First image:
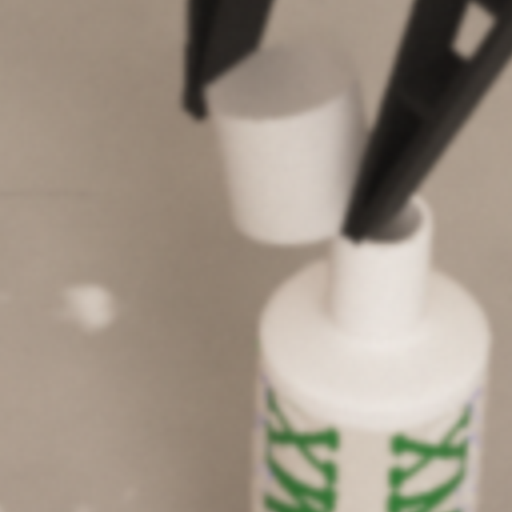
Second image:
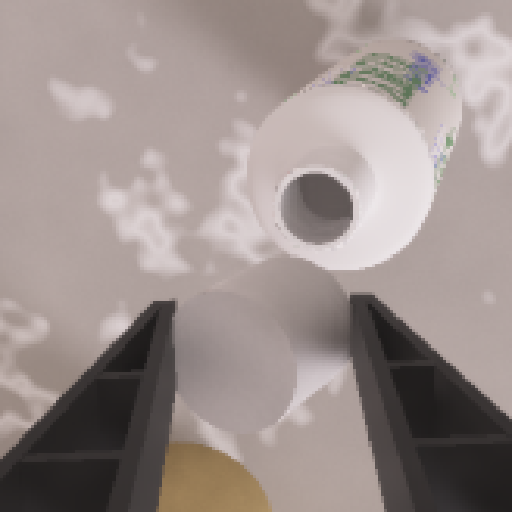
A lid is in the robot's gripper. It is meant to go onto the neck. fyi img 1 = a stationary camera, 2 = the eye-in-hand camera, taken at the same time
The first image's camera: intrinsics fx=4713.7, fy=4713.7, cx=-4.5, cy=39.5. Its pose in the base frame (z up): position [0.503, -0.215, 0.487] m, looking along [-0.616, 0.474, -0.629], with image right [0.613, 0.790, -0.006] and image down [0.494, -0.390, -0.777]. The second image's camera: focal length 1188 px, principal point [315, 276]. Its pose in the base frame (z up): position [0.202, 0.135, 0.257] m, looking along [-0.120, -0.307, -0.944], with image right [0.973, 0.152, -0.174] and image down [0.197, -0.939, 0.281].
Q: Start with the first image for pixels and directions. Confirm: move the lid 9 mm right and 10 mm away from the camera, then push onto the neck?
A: Not yet. Swing the lid's rear end 13° right and 10° towards the camera, pivoting on its leading end. Then make that move, and slide it straight on.
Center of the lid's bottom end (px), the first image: [307, 204]
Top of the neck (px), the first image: [381, 216]
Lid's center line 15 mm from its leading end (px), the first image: [284, 99]
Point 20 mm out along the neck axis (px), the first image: [388, 93]
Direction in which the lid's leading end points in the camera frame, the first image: [0.21, 0.86, 0.46]
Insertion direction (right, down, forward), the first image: [0.01, 0.78, 0.63]
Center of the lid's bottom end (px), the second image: [294, 321]
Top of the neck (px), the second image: [316, 208]
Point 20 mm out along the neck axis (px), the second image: [288, 245]
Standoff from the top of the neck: 10 mm
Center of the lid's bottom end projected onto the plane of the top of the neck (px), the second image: [307, 299]
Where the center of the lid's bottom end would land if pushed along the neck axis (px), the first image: [304, 264]

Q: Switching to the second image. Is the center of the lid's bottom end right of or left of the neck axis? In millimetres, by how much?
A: Left, 1 mm

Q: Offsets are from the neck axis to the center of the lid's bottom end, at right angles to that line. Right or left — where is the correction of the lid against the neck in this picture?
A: Right
